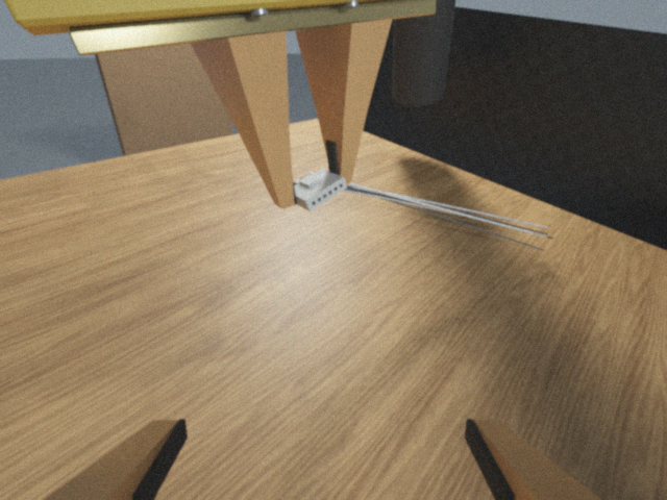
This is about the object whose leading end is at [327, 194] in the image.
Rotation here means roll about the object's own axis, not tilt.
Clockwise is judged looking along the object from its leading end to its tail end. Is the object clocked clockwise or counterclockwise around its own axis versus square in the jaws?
Counterclockwise

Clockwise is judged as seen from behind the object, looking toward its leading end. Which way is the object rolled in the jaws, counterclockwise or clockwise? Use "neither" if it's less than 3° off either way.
Clockwise

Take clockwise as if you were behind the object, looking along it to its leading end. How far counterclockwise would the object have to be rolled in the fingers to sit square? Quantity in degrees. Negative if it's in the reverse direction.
12
